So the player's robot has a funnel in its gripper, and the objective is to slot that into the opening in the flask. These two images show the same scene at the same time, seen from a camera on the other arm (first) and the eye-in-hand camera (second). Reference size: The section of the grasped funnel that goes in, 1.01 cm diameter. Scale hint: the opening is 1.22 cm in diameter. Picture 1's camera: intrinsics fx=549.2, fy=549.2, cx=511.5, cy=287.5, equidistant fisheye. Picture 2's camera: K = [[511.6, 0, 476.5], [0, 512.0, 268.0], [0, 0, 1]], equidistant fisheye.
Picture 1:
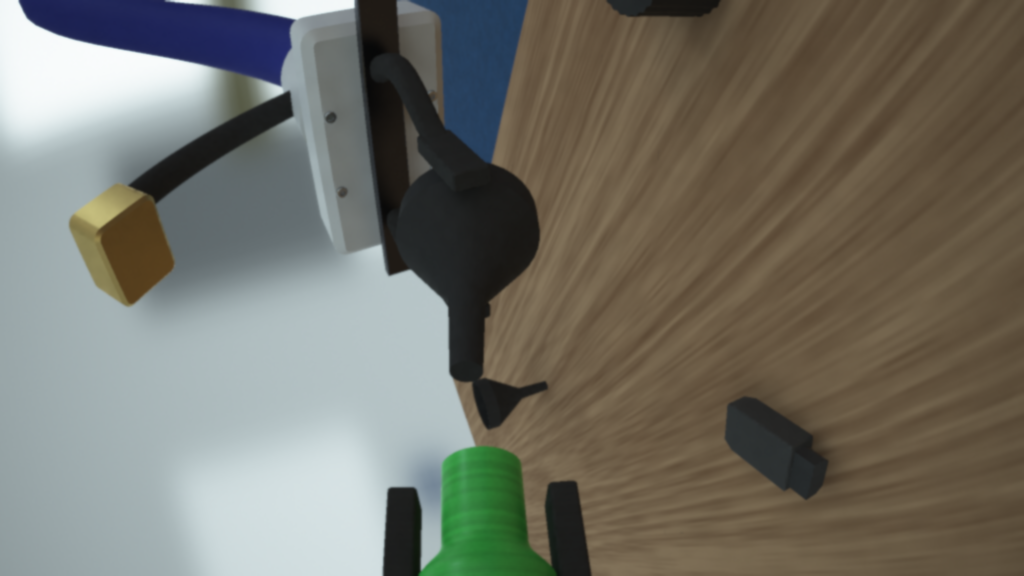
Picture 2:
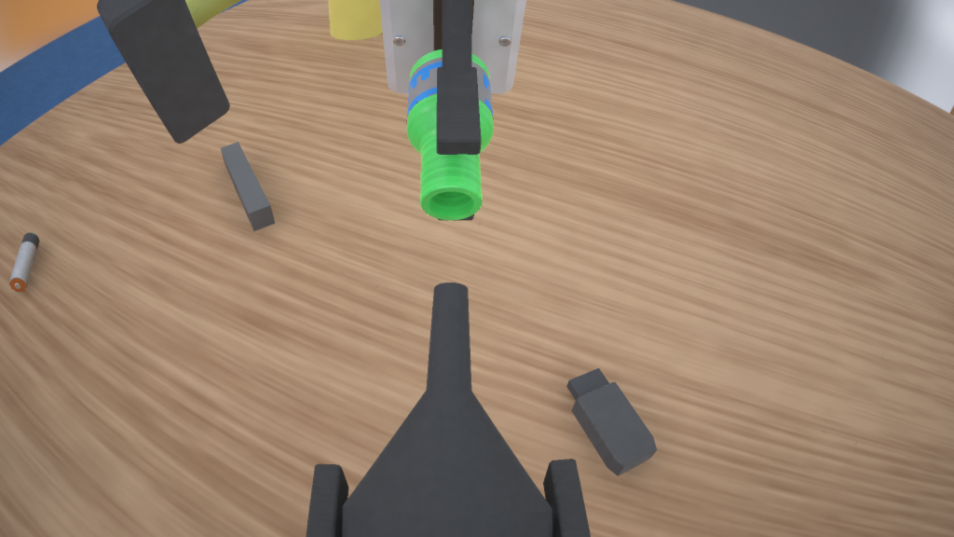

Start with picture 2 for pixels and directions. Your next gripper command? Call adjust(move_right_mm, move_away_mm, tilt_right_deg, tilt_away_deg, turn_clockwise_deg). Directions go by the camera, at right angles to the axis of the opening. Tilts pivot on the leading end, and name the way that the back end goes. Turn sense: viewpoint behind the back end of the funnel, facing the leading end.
adjust(0.5, 2.7, 2, -1, 0)
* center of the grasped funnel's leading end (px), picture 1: (466, 371)
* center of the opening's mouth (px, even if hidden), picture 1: (481, 466)
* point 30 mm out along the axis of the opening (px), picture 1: (477, 360)
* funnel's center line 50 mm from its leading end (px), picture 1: (467, 241)
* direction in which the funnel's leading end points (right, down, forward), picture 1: [0.05, 0.68, -0.73]
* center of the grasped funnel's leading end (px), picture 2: (451, 289)
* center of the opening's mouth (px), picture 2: (451, 204)
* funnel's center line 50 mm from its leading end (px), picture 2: (447, 506)
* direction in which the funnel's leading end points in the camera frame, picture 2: [0.00, -0.90, 0.43]
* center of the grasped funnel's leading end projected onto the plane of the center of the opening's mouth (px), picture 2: (449, 198)
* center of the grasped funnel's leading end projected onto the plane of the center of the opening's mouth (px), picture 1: (468, 465)
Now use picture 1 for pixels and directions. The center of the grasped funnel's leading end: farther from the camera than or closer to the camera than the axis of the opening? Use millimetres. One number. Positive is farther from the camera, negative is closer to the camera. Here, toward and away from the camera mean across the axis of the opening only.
-0.5
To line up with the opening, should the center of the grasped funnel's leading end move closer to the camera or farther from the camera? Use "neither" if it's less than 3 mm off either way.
neither
